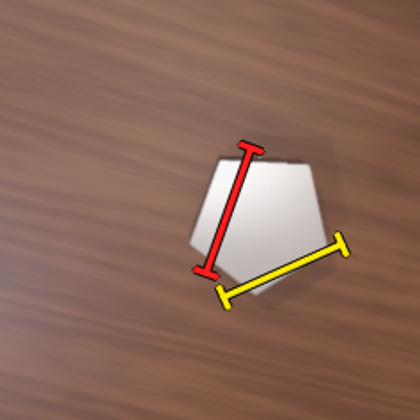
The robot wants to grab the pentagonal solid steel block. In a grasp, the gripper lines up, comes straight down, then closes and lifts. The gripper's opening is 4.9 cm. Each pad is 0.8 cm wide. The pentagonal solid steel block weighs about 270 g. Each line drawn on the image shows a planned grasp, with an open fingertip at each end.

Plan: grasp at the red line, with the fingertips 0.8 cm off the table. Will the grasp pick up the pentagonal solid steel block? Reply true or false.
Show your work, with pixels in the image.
Open fingertips: (205, 273) and (251, 147)
Way in: clear.
The fingers overlap it by 1.4 cm from their tips.
Width at the pads: 3.8 cm
Once gripped, the pads press on it about 20° from head-on.
Weight: about 270 g
Center of mass: (258, 218), 1.1 cm horizontally from the middle of where it's gripped
The pads can hold that.
Answer: true
